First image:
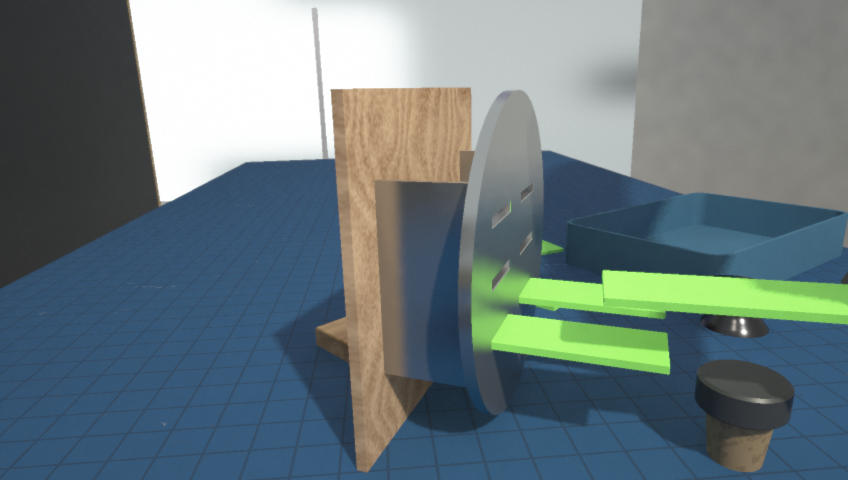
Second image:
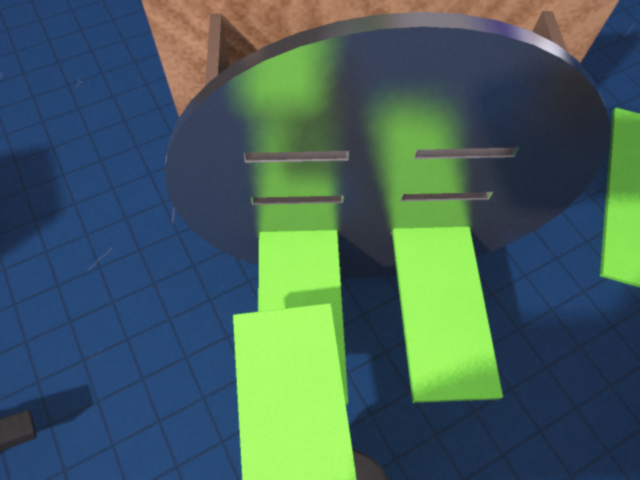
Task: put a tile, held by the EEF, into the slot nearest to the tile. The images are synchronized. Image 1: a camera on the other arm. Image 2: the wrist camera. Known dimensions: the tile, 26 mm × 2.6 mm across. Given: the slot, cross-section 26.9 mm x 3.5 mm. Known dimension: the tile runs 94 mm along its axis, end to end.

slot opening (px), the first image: [501, 274]
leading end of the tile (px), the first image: [602, 287]
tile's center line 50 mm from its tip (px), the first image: [777, 298]
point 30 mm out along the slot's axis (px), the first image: [588, 282]
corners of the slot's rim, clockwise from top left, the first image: [510, 258], [510, 267], [492, 291], [492, 281]
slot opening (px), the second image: [297, 200]
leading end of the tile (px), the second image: [282, 310]
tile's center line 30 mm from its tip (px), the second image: [294, 426]
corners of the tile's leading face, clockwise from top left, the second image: [233, 314], [330, 303], [330, 306], [234, 317]
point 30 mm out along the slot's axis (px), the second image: [300, 293]
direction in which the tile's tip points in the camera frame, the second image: [-0.13, -0.88, 0.45]
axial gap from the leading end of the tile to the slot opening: 34.9 mm
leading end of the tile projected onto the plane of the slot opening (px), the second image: [281, 199]
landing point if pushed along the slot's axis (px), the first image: [498, 277]
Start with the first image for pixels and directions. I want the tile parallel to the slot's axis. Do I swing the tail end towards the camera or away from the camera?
towards
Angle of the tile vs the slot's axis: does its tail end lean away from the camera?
yes
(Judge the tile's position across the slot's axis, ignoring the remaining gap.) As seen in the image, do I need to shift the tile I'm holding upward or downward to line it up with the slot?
upward
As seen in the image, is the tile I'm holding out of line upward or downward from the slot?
downward
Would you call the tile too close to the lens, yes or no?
Yes
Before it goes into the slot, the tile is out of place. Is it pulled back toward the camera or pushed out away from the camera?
Pulled back
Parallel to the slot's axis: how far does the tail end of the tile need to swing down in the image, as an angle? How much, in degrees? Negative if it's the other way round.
2
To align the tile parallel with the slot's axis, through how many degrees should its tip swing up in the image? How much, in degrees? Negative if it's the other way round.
2
